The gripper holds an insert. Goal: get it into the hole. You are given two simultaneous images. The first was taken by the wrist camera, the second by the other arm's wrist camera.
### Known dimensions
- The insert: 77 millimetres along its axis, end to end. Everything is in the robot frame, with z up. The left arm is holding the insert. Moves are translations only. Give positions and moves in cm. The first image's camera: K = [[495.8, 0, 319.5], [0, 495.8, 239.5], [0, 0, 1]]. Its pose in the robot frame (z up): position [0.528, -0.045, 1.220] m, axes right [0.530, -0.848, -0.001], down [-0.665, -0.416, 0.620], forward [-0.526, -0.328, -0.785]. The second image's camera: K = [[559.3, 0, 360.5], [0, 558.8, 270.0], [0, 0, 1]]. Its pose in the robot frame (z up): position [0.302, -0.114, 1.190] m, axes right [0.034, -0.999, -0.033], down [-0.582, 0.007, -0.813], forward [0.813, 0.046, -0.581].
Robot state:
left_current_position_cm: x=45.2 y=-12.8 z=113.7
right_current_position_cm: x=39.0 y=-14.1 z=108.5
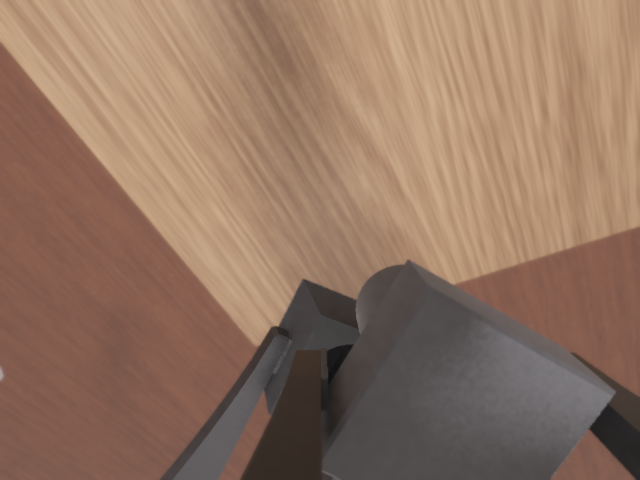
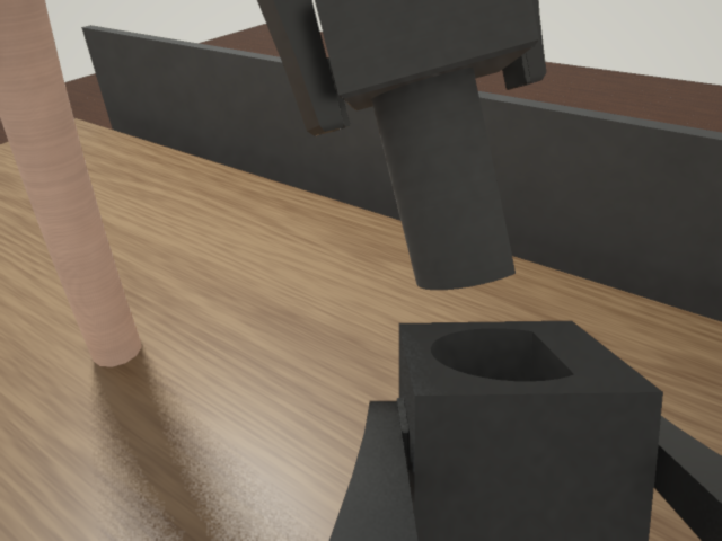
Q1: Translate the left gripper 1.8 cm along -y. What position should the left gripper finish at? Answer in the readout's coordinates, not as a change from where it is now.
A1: x=45.2 y=-14.6 z=113.7
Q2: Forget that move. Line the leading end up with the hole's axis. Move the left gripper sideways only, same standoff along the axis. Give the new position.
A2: x=41.6 y=-13.0 z=115.3
